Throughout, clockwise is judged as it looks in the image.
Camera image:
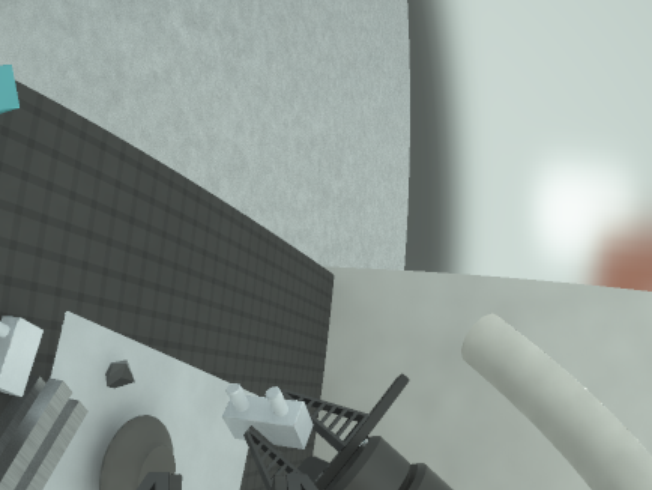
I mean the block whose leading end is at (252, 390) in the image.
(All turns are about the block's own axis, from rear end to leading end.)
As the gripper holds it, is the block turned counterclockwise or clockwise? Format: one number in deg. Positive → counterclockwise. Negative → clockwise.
19.7

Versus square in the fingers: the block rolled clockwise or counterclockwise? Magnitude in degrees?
19.7 degrees counterclockwise
